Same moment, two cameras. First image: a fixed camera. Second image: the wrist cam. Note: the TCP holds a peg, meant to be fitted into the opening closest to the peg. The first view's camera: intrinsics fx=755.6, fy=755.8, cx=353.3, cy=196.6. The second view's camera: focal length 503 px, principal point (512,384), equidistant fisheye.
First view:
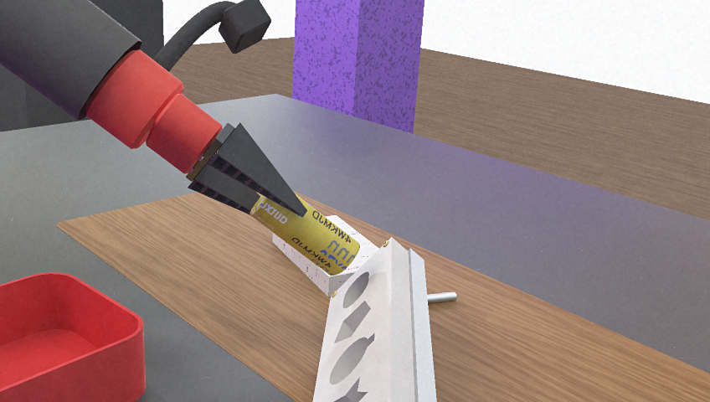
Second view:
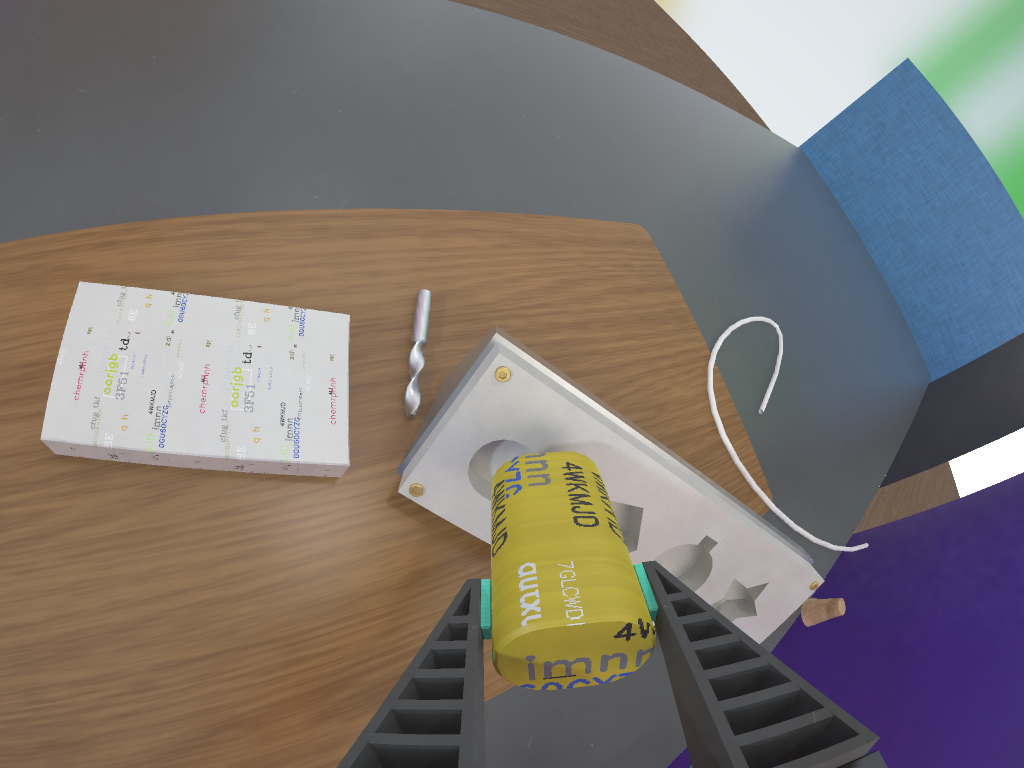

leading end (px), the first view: (345,260)
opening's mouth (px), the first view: (356,289)
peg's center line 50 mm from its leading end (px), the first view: (290,218)
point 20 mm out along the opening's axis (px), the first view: (335,272)
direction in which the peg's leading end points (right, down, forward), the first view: [0.77, 0.61, 0.19]
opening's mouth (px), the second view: (515,478)
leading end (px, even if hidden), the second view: (546,485)
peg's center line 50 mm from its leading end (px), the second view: (563,586)
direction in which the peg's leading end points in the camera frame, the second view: [-0.04, -0.37, 0.93]
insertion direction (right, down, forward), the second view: [-0.06, -0.32, 0.95]
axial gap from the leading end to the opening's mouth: 21.6 mm
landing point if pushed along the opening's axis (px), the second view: (539,457)
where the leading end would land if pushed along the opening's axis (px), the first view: (368,279)
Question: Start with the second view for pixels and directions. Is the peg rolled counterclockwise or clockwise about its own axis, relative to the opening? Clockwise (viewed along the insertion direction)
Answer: counterclockwise
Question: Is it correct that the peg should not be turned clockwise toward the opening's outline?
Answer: No
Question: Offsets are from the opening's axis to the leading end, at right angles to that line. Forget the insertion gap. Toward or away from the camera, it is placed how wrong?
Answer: Too much toward the camera
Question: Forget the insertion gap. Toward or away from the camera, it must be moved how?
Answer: Away from the camera
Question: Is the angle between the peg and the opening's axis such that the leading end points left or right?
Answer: right
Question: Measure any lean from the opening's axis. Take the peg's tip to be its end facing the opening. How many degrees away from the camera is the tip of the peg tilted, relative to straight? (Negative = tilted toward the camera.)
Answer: -3°
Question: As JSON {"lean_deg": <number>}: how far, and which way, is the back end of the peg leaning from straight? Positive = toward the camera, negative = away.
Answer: {"lean_deg": -3}
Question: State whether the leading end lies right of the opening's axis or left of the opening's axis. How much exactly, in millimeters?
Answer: right, 10.9 mm
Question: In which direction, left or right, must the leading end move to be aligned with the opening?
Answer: left
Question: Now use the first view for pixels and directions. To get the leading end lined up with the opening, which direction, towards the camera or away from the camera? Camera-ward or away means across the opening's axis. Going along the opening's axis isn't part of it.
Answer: away
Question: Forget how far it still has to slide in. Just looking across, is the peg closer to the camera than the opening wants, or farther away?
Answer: closer
